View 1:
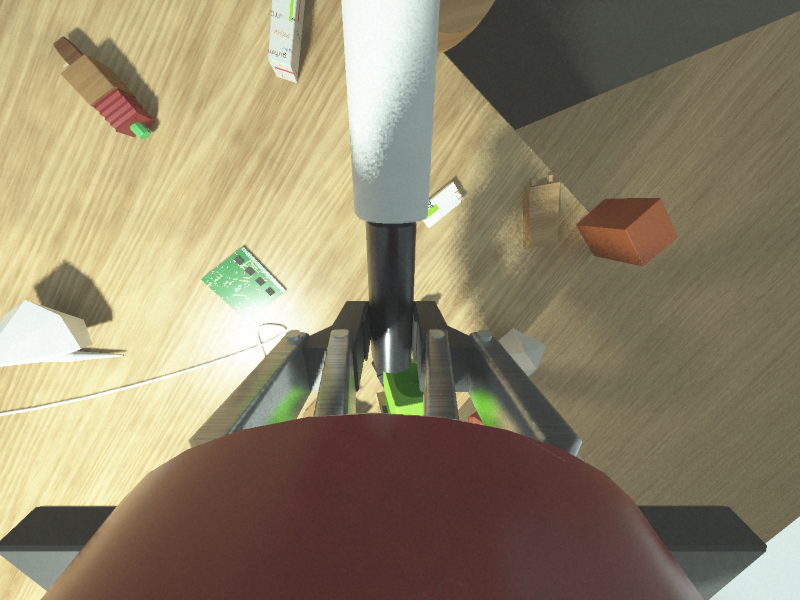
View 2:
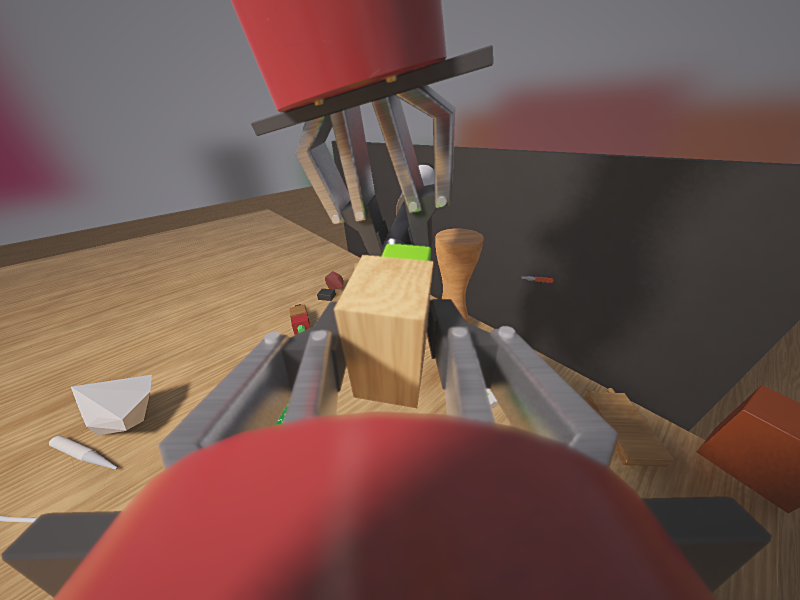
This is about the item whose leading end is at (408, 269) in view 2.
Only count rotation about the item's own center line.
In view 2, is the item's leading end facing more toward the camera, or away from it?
Away
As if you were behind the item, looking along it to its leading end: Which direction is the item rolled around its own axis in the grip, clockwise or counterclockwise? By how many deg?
0°
